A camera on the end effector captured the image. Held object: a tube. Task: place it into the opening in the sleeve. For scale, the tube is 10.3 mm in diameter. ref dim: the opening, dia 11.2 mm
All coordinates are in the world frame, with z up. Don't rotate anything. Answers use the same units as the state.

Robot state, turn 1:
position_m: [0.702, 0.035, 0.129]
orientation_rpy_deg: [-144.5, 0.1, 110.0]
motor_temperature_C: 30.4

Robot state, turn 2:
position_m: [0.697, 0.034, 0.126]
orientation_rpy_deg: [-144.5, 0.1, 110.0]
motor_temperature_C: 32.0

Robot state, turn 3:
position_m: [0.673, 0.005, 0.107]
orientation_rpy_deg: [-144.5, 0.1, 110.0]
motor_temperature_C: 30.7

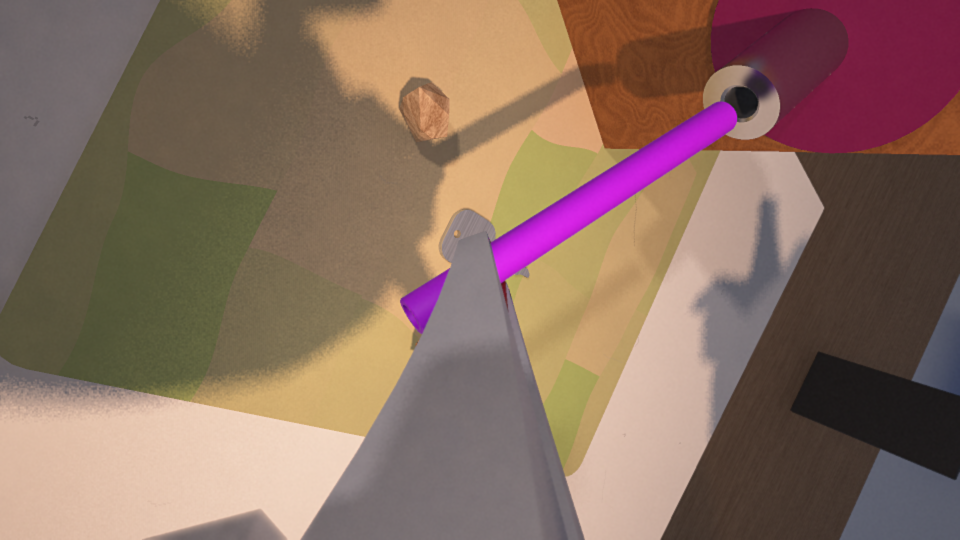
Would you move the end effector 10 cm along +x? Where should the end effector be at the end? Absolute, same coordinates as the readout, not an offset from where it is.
[0.773, 0.005, 0.107]
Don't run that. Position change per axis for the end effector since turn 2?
[-0.024, -0.029, -0.019]
